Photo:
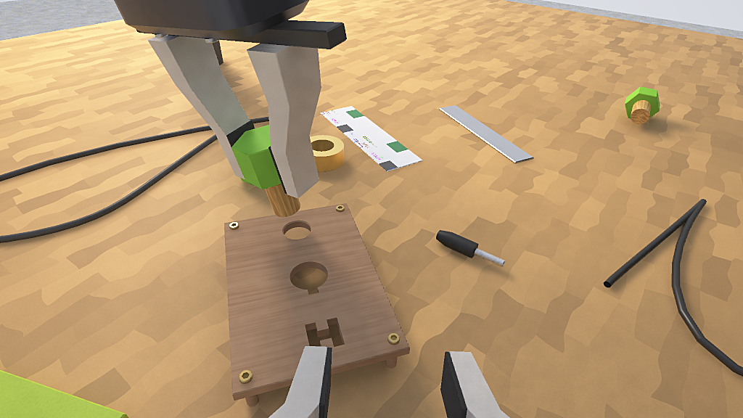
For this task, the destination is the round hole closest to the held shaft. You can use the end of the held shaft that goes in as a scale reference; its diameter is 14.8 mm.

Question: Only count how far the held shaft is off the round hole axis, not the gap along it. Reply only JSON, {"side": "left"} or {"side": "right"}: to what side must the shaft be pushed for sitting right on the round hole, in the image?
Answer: {"side": "right"}

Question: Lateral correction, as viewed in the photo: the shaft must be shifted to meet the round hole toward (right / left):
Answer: Right

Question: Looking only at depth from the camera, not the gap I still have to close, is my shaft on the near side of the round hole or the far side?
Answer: It's on the far side.

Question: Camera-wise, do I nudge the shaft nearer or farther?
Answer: nearer

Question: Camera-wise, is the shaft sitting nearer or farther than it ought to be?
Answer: farther

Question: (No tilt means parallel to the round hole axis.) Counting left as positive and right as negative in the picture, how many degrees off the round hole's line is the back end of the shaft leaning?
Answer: 11°

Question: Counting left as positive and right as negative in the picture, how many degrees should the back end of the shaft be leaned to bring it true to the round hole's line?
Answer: -11°
